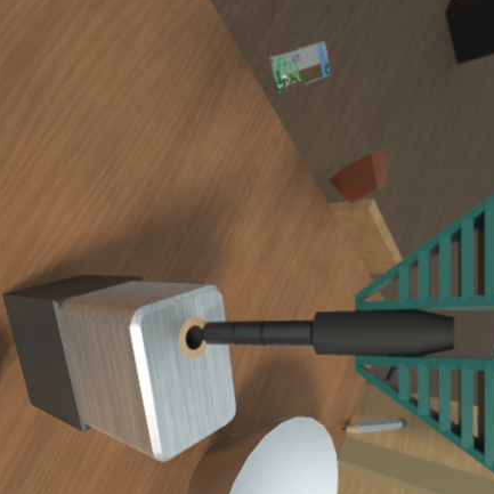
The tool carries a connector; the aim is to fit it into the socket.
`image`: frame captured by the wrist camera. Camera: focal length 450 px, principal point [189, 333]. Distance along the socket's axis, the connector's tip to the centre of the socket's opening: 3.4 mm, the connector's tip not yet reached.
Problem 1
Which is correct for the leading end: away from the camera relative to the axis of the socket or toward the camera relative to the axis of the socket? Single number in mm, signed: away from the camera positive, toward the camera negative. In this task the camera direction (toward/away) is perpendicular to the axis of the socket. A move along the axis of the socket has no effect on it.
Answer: 0.5
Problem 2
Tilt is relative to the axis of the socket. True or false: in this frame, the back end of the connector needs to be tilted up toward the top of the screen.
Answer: False
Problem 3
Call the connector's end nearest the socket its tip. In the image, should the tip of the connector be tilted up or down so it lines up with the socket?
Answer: up
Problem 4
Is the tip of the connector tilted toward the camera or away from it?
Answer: toward
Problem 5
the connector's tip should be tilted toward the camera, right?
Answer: no
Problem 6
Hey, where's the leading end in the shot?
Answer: [205, 333]
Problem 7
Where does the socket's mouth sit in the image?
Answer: [194, 337]
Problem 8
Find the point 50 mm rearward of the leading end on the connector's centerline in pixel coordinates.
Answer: [410, 333]
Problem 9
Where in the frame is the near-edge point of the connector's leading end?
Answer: [201, 332]
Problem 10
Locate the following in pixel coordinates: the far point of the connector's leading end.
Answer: [209, 334]
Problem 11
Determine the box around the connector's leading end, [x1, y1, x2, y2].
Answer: [201, 324, 209, 341]
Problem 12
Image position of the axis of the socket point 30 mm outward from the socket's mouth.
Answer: [285, 353]
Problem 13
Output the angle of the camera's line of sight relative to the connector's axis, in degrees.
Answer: 63 degrees
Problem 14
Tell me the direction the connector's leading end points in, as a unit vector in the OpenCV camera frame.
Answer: [-0.88, 0.00, 0.48]
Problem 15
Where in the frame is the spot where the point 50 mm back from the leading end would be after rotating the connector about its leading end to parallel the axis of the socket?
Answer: [390, 362]
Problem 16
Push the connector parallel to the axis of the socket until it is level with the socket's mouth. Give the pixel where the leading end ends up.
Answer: [196, 331]
